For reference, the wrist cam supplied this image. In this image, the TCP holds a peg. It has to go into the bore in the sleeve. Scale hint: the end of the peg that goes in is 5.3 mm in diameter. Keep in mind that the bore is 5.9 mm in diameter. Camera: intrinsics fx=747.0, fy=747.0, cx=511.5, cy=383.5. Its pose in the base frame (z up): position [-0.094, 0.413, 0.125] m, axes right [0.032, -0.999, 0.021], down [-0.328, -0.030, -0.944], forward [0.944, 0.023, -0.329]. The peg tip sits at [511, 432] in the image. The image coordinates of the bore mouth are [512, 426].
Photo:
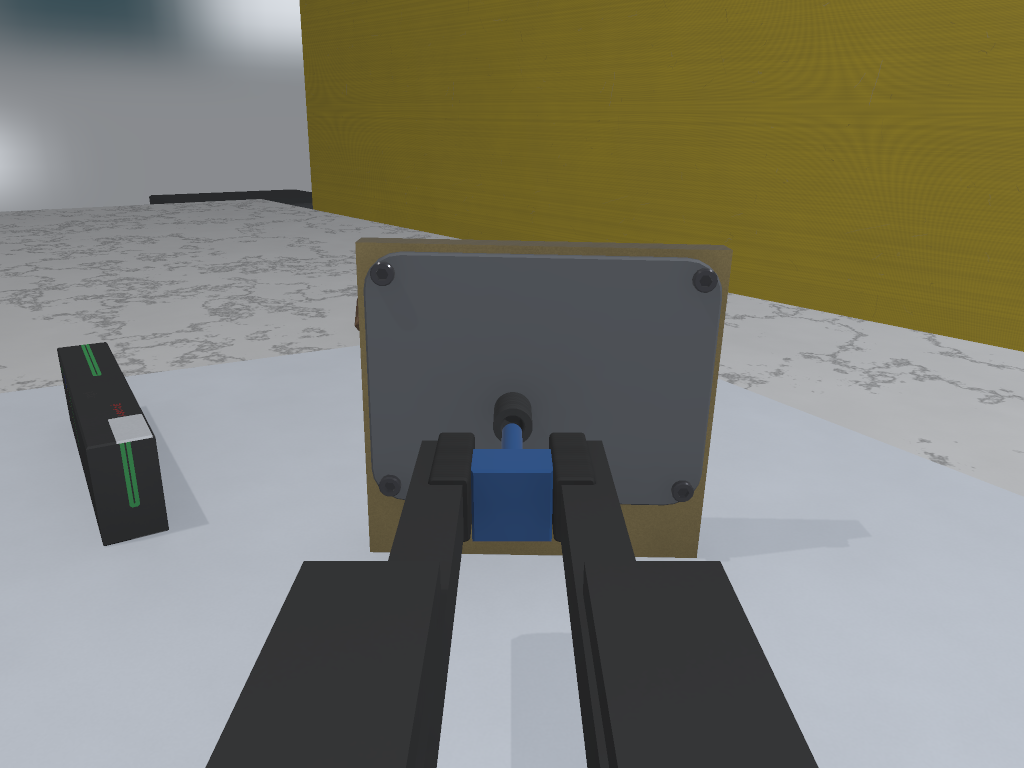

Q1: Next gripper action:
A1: It's lined up and straight, so slide it straight in.
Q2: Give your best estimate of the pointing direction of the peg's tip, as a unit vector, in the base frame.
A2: [1.00, 0.03, 0.00]
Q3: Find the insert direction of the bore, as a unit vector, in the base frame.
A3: [1.00, 0.03, 0.00]
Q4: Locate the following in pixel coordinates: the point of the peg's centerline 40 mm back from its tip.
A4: [512, 506]
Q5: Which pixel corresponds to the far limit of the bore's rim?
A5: [512, 437]
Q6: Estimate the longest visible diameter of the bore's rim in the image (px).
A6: 22 px
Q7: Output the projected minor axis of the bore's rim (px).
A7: 20 px
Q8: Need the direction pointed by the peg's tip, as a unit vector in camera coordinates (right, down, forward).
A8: [0.00, -0.33, 0.94]
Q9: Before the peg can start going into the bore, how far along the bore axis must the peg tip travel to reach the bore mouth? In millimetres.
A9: 4 mm
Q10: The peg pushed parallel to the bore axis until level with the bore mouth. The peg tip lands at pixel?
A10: [511, 426]
